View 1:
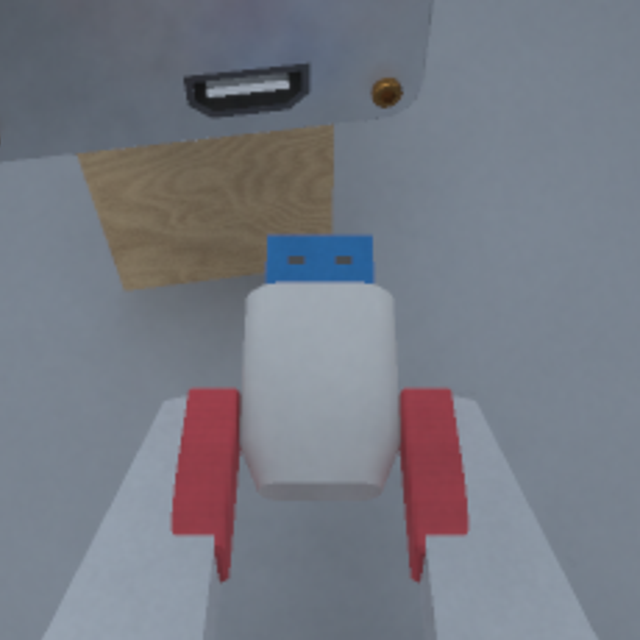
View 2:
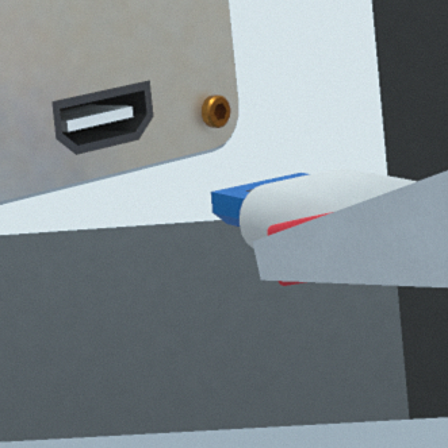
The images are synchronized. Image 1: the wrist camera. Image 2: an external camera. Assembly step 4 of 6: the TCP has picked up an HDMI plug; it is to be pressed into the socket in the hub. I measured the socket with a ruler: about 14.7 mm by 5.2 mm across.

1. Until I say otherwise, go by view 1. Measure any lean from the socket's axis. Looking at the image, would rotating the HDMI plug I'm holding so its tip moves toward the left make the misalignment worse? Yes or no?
No

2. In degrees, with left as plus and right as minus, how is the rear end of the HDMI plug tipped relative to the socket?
+9°

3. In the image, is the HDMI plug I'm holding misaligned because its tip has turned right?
Yes

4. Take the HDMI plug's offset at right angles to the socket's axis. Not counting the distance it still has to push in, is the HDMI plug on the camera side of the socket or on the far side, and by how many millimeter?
On the far side, 11.3 mm.

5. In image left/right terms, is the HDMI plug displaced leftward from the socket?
No

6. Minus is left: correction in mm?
-5.6 mm

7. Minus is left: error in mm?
5.6 mm
